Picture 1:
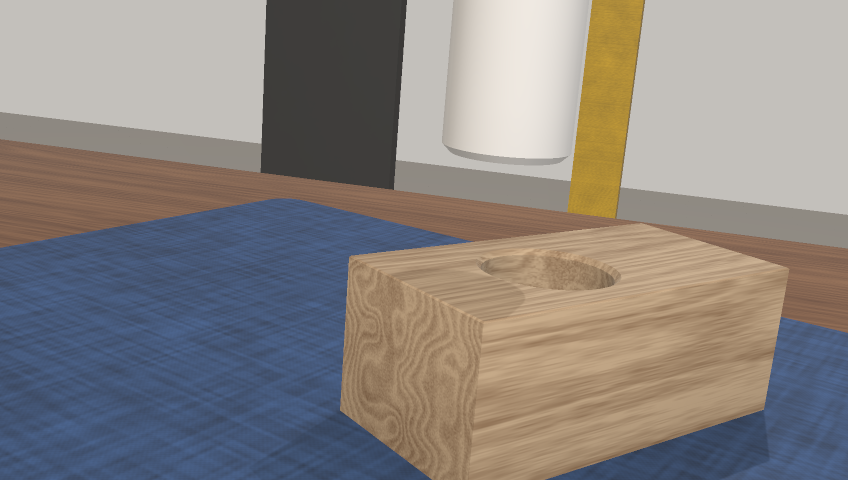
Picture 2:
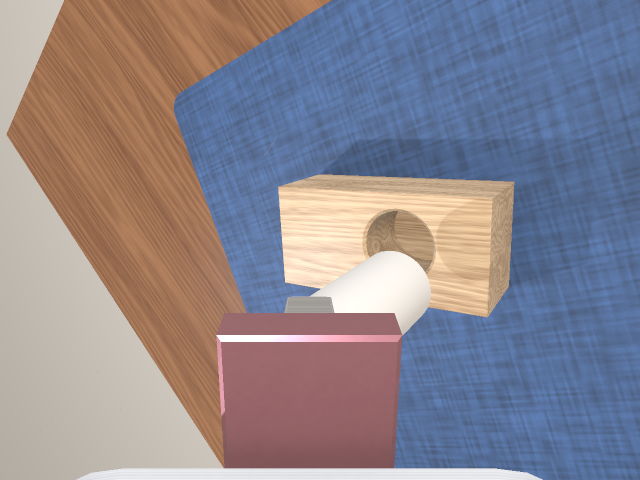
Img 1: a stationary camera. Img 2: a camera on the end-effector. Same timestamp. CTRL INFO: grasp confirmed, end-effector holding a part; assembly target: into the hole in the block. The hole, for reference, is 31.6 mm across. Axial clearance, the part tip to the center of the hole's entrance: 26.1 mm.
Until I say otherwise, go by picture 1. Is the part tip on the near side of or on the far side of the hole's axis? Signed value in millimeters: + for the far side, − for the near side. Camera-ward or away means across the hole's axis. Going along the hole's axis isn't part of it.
-1.7
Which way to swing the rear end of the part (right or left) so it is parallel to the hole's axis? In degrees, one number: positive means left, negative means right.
0
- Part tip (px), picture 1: [505, 154]
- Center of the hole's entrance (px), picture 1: [547, 267]
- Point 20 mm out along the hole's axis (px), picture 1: [557, 184]
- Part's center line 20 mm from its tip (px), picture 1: [514, 66]
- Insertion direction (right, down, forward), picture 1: [-0.08, 0.97, 0.25]
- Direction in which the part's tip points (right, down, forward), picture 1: [-0.08, 0.97, 0.25]
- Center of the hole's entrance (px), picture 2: [397, 247]
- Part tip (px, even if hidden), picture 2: [395, 286]
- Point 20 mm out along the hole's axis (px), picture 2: [377, 260]
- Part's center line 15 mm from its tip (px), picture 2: [379, 299]
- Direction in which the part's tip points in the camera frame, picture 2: [0.53, -0.26, 0.81]
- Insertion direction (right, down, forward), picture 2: [0.53, -0.26, 0.81]
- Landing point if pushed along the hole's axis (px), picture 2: [420, 266]
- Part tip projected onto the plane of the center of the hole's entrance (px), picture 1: [494, 264]
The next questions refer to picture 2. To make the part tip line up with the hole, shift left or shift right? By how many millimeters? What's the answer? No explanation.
10.7 mm left
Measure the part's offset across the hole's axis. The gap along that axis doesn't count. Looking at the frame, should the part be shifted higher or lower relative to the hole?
Higher
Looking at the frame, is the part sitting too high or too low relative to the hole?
Too low
